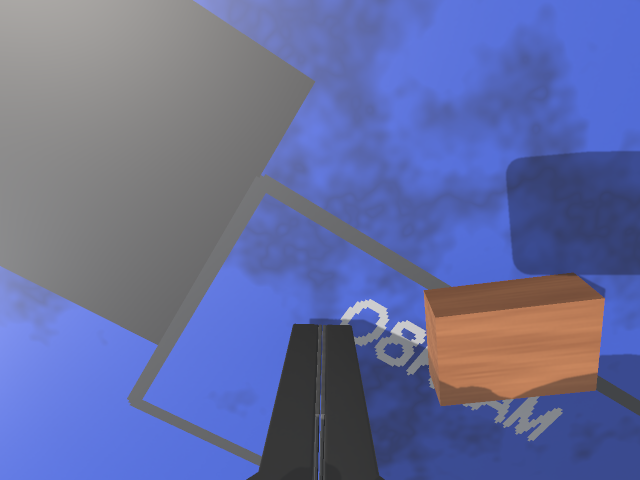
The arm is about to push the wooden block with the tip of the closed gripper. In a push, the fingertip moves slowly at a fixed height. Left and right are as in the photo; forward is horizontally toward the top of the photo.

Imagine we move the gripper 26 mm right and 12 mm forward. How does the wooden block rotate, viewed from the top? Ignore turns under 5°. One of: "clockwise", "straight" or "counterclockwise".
clockwise

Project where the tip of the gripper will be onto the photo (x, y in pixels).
(442, 319)
